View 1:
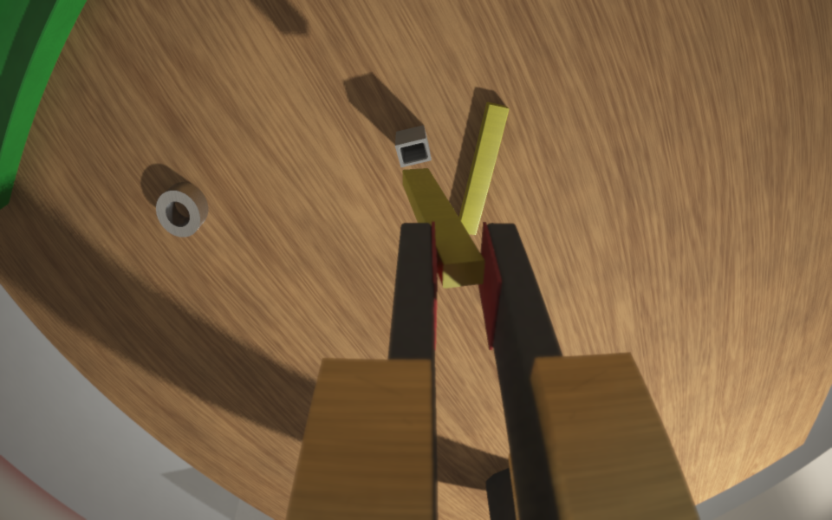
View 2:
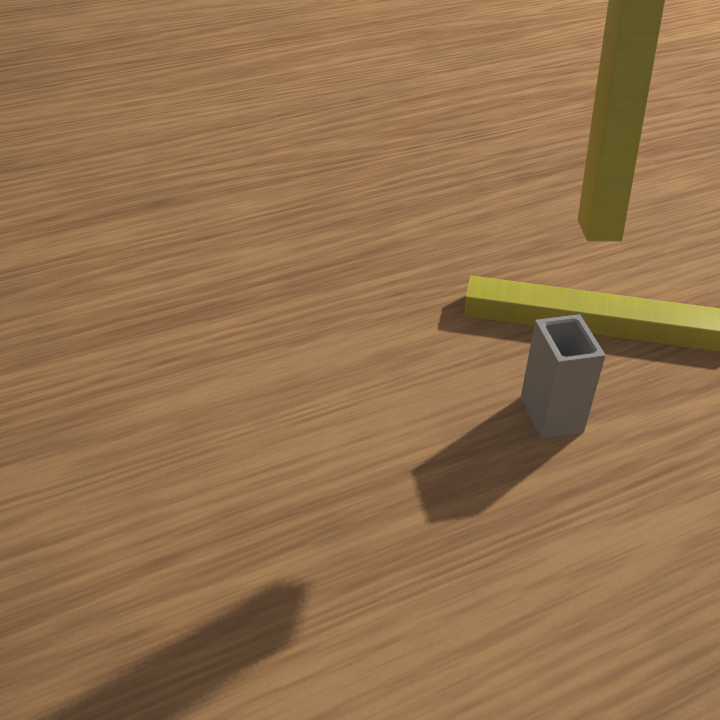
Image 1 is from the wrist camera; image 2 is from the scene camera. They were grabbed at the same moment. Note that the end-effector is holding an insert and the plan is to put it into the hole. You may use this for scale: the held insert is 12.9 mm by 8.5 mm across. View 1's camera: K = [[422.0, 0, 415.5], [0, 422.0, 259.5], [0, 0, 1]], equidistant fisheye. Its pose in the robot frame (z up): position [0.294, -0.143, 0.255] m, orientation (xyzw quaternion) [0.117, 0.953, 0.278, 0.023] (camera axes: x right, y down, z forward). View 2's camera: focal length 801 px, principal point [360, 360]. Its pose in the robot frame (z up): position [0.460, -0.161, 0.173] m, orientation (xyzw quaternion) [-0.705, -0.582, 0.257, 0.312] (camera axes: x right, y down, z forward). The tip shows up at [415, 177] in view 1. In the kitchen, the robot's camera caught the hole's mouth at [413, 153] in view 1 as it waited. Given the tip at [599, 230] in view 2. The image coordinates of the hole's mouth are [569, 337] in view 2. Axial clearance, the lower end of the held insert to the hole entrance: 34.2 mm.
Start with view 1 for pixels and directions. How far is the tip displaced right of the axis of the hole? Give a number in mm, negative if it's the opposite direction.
0.5
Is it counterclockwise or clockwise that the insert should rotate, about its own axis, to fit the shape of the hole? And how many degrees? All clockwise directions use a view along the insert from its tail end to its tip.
13 deg counterclockwise
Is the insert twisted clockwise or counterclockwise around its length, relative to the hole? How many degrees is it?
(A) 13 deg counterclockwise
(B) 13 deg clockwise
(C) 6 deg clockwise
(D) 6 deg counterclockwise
B
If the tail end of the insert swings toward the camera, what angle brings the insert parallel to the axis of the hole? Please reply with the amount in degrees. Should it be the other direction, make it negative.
-1
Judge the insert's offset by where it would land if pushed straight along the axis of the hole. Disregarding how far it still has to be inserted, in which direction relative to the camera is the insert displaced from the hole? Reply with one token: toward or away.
away
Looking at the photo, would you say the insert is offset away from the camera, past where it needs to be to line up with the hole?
Yes
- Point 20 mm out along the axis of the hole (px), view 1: [414, 164]
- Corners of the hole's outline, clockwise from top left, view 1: [399, 148], [423, 142], [427, 157], [403, 163]
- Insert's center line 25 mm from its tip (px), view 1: [425, 196]
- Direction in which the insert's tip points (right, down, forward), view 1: [-0.17, -0.50, 0.85]
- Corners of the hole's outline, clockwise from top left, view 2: [544, 323], [576, 319], [595, 351], [562, 355]
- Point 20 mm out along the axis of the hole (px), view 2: [583, 278]
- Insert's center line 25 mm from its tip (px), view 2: [615, 129]
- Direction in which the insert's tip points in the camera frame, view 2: [0.02, 0.83, 0.56]
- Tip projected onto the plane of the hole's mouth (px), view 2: [574, 335]
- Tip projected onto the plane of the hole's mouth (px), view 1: [414, 155]
